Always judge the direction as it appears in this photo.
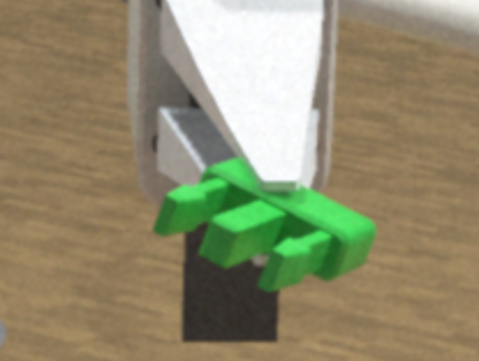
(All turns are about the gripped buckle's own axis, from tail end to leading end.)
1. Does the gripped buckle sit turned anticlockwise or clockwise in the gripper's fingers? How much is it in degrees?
16° clockwise
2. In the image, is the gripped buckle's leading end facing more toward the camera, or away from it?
Toward
